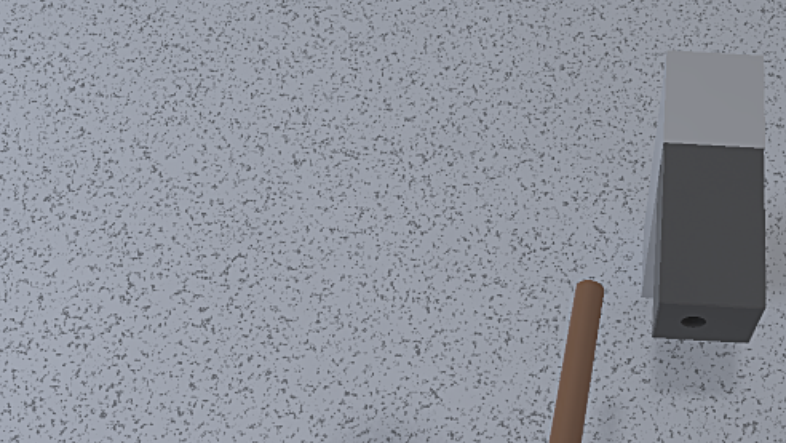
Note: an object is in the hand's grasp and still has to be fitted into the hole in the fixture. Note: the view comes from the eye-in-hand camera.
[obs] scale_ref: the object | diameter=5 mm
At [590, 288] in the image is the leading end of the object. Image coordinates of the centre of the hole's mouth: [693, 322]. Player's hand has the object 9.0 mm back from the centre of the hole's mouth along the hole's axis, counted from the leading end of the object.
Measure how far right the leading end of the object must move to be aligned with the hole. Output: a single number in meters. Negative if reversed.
0.0197
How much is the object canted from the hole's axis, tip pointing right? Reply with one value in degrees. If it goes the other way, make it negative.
3
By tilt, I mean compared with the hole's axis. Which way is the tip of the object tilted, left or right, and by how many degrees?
Right, 3 degrees
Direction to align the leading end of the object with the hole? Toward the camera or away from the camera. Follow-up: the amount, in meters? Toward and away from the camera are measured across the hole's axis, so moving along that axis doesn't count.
away, 0.0305 m
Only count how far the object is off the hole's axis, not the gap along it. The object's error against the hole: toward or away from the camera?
Toward
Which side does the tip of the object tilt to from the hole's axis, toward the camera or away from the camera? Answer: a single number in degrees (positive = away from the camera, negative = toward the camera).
11
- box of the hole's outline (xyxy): [680, 316, 706, 327]
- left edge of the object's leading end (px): [575, 287]
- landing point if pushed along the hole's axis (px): [593, 242]
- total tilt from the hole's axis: 11°
